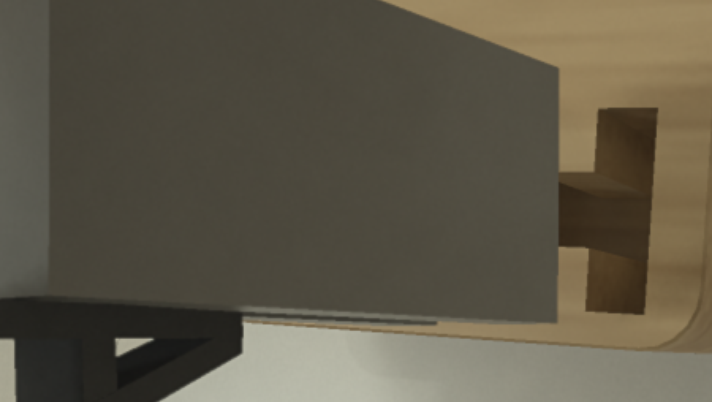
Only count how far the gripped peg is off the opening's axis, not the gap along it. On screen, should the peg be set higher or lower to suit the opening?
higher
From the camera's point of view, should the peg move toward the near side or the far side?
Toward the far side.
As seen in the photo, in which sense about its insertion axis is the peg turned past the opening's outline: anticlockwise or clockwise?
anticlockwise
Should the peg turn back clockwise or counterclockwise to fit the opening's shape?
clockwise
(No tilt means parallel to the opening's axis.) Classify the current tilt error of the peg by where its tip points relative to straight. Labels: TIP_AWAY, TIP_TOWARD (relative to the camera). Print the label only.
TIP_TOWARD
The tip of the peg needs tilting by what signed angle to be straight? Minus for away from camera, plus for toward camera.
-13°
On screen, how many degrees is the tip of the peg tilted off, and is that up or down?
4°, up
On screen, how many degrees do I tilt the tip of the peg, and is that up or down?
4°, down
